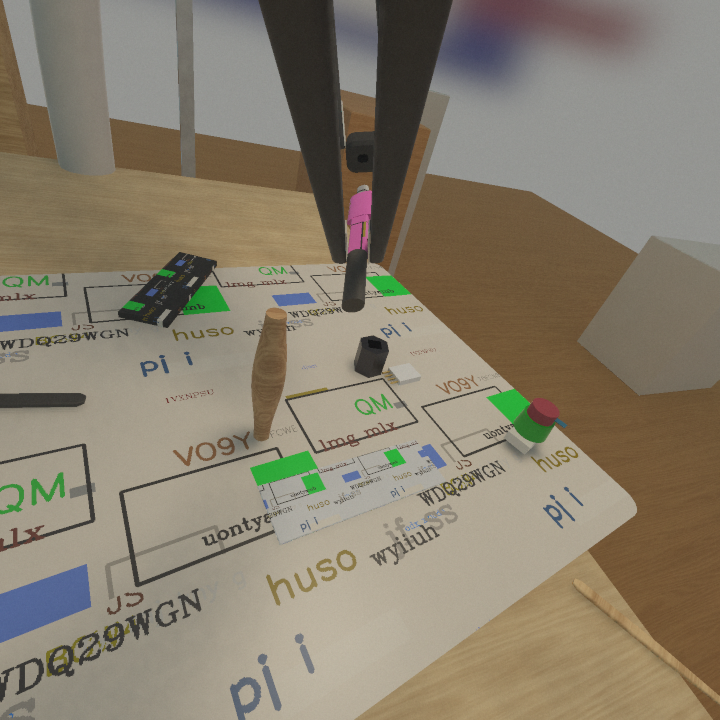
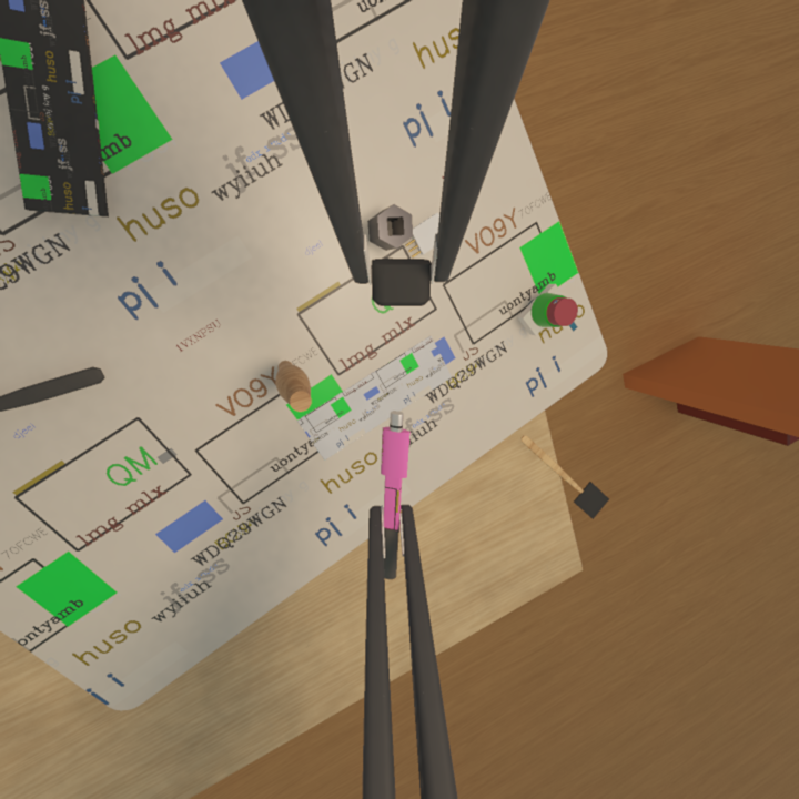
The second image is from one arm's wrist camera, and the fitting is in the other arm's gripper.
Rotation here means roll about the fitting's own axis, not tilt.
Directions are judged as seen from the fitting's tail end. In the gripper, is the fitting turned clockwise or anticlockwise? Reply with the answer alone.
anticlockwise
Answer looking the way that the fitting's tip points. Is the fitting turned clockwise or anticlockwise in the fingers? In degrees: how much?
anticlockwise, 18°
